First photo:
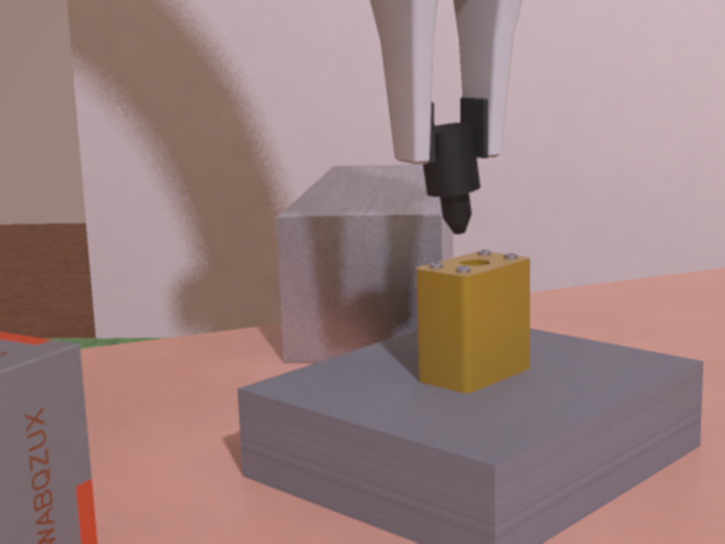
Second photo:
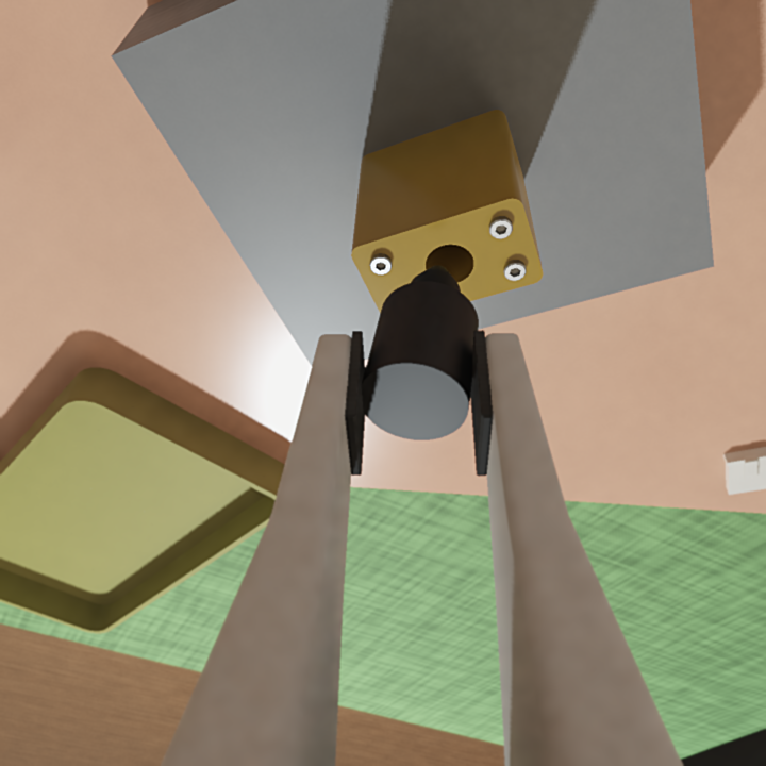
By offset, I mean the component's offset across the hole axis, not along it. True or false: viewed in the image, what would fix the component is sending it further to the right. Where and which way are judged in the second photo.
True
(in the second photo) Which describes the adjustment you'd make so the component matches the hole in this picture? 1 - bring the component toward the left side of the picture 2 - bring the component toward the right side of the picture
2
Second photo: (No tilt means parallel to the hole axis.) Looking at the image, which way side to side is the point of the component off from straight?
Right
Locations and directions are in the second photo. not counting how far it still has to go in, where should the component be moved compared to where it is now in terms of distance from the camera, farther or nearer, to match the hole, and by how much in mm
farther, 5.2 mm
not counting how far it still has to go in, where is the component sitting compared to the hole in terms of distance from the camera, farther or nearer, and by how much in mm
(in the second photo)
nearer, 5.2 mm
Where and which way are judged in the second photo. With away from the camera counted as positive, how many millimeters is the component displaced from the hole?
-5.2 mm
